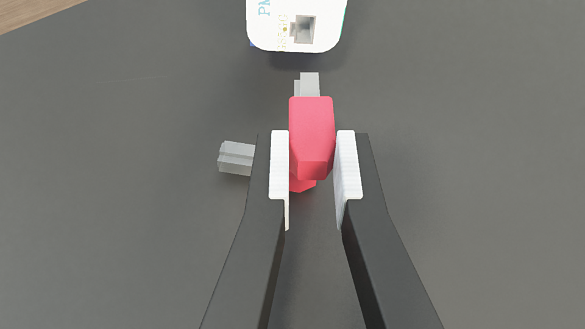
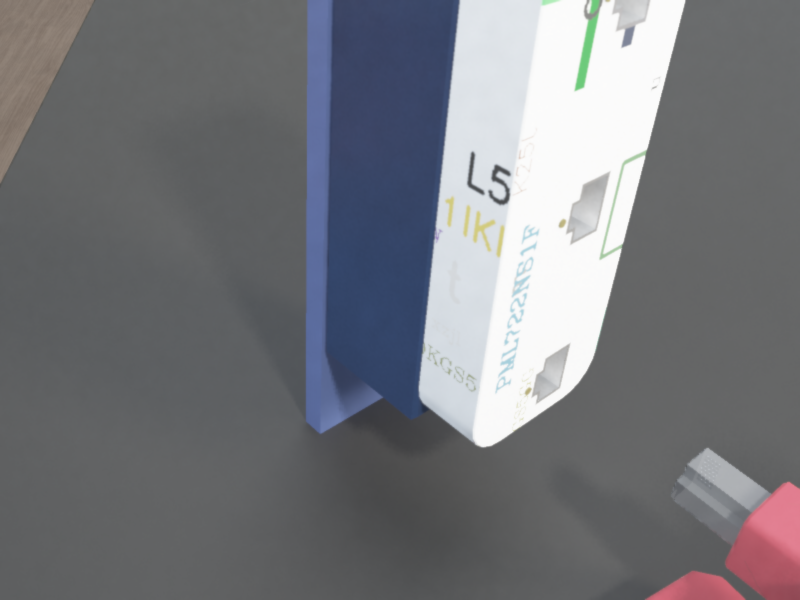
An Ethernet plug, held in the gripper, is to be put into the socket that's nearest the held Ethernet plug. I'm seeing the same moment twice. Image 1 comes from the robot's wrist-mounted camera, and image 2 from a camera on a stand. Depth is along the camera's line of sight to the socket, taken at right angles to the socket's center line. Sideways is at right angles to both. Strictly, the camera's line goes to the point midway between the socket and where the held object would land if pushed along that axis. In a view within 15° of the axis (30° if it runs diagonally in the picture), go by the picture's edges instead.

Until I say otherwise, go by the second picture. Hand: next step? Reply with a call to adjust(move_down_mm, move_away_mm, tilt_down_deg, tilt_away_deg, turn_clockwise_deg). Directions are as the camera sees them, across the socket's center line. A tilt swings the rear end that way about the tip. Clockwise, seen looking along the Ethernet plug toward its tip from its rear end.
adjust(-1.1, -0.9, -3, 0, 4)
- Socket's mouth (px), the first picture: (304, 29)
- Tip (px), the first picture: (308, 84)
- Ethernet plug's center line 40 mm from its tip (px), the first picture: (312, 169)
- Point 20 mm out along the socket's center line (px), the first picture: (307, 56)
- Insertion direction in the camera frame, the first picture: [-0.03, -0.76, 0.64]
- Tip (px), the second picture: (689, 473)
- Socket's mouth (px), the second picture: (552, 373)
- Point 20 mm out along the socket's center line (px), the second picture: (626, 424)
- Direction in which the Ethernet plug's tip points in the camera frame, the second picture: [-0.65, -0.52, 0.55]
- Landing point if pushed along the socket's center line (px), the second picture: (551, 378)
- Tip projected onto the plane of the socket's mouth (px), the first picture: (304, 32)
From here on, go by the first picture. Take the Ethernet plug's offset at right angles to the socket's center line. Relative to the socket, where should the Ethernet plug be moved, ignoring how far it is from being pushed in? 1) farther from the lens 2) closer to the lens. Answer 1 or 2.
2
